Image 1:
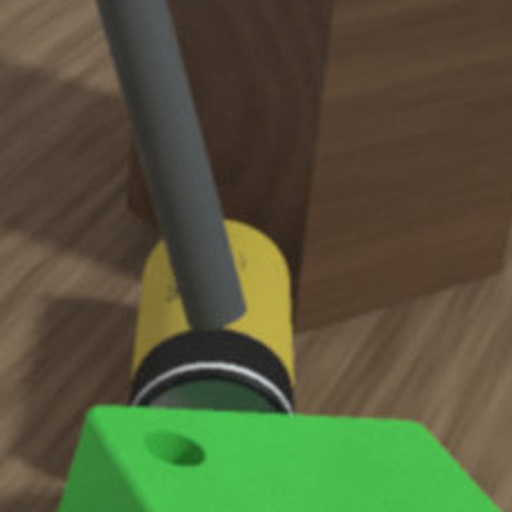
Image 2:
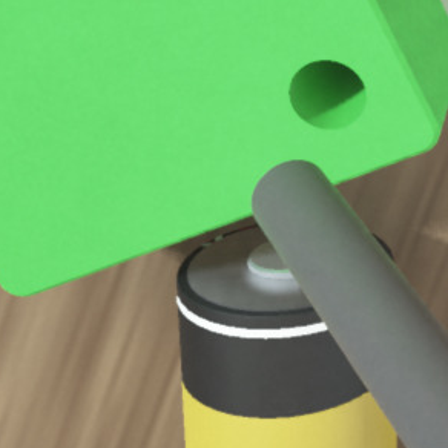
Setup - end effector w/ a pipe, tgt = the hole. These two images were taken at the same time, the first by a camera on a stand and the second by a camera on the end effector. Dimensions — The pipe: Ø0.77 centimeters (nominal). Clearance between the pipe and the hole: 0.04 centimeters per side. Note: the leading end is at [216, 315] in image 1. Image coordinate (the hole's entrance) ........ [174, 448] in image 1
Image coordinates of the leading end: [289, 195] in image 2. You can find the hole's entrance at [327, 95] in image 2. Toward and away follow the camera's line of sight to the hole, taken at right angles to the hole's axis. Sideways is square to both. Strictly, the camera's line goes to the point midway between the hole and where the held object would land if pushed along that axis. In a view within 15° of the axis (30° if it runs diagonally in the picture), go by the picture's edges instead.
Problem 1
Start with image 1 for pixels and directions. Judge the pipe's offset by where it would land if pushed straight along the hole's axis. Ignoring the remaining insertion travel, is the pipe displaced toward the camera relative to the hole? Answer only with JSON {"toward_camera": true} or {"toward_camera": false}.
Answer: {"toward_camera": false}

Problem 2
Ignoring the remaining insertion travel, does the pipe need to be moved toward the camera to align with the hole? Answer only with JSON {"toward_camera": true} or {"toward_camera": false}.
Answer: {"toward_camera": true}

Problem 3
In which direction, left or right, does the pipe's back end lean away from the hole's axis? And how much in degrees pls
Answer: 31° left

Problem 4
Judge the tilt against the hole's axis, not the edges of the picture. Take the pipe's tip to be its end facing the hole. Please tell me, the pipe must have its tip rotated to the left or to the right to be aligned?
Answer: To the left.
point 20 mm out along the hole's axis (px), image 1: [220, 313]
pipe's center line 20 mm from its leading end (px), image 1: [175, 165]
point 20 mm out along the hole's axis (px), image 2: [284, 188]
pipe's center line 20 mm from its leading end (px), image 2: [365, 300]
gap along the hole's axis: 19 mm
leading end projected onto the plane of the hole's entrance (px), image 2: [329, 106]
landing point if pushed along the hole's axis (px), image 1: [173, 443]

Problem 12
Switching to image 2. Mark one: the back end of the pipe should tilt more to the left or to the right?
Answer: left

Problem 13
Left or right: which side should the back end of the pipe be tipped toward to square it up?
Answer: Left
